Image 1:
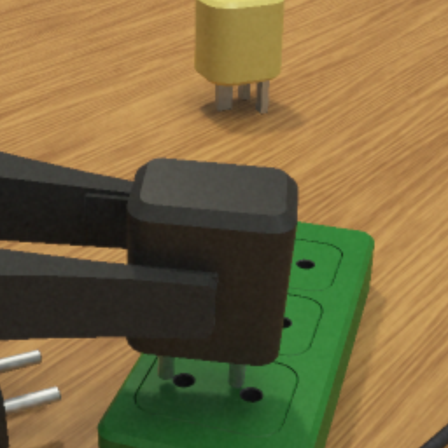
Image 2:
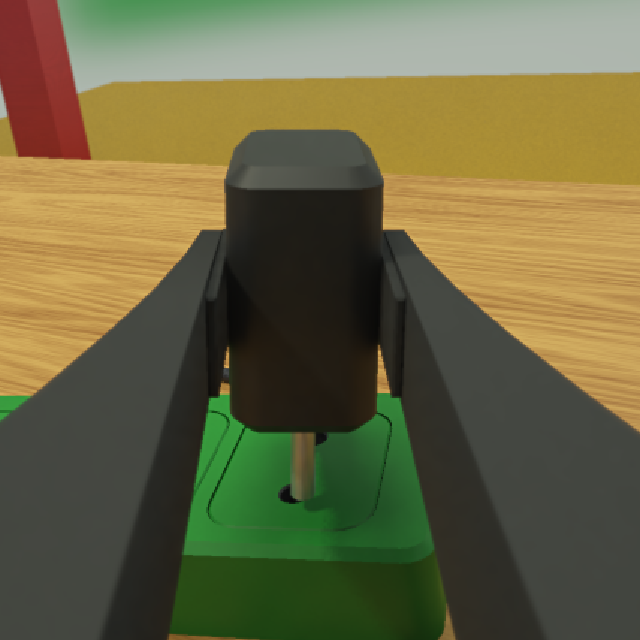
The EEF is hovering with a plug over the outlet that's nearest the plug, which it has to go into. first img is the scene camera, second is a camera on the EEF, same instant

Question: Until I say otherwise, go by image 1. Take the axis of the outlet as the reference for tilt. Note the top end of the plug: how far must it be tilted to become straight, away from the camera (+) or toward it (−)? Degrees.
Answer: 8°
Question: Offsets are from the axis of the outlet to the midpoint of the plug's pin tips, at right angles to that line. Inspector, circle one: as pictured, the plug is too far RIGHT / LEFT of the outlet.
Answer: Left
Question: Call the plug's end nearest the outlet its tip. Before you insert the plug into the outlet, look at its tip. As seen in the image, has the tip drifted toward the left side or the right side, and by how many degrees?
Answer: The left side, 3 degrees
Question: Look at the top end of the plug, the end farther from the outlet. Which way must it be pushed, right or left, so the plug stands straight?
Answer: Left
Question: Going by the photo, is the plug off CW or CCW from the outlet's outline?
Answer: It's off 12° CCW.
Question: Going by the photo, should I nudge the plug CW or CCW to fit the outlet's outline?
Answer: Nudge it 12° CW.
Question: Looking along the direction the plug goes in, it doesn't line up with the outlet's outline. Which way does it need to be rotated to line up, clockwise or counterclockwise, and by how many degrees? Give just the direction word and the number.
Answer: clockwise 12
